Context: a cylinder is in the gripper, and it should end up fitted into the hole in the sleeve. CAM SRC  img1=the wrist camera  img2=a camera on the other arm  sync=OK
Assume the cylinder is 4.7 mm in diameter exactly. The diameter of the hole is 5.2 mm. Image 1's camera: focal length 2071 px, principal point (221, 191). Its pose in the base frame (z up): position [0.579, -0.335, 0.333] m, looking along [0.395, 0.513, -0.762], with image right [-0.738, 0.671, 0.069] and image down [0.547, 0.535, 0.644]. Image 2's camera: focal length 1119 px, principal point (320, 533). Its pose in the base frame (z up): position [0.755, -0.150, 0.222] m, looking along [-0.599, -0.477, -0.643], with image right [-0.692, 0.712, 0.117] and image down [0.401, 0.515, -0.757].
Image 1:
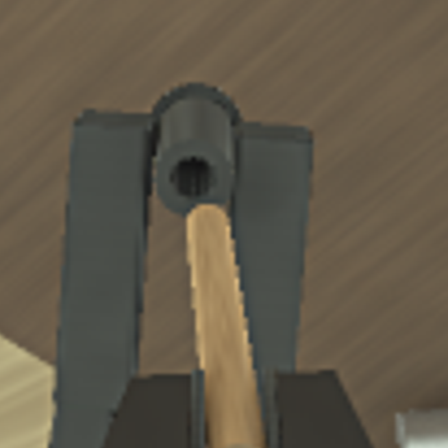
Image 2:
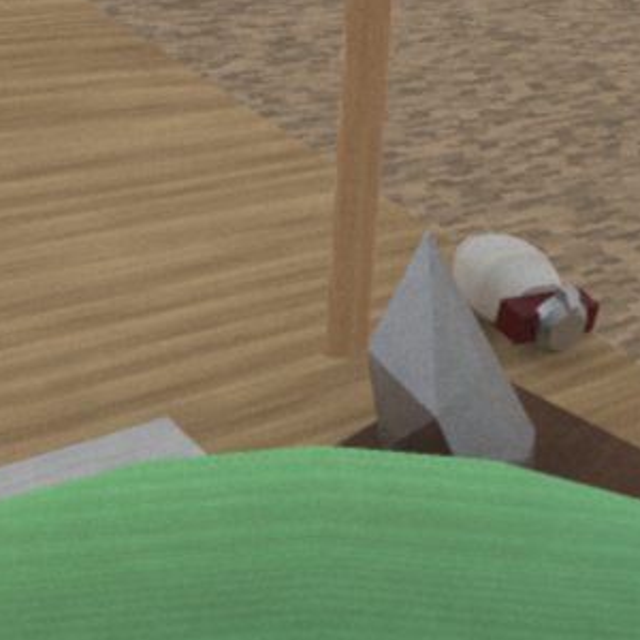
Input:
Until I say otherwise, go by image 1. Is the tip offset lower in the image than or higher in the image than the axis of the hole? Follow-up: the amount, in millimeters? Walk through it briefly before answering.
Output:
Tip at (207, 224), hole at (193, 179)
Gap along the axis ≈ 20.3 mm
Pushed straight in, it lands at (208, 178)
Its miss has a component of 0.6 px up in the image
Scale that way ≈ 7.99 px/mm
Offset = 0.6 / 7.99 = 0.1 mm
Answer: higher, 0.1 mm

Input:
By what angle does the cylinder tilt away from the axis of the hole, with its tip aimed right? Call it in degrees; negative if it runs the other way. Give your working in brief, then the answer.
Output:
Tip at (207, 224)
50 mm back along its center line: (227, 377)
If it were straight, that would be at (205, 379)
The difference has a component of 22.2 px right
At about 11.33 px/mm, that's 22.2 / 11.33 = 2.0 mm
Its back end leans asin(2.0 / 50) = 2° that way, so its tip points left
Answer: -2

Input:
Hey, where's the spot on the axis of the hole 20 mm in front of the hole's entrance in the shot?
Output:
(191, 224)

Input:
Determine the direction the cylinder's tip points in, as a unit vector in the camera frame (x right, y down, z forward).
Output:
[-0.04, -0.26, 0.97]

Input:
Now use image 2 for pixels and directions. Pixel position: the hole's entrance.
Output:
(325, 539)

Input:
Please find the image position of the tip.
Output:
(346, 356)

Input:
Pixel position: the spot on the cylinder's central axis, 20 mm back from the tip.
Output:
(359, 160)

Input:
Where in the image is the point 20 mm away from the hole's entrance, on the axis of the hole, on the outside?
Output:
(329, 359)

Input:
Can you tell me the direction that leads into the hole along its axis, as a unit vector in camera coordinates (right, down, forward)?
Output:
[-0.02, 0.96, 0.26]

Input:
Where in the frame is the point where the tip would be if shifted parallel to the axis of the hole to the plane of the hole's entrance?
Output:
(341, 539)
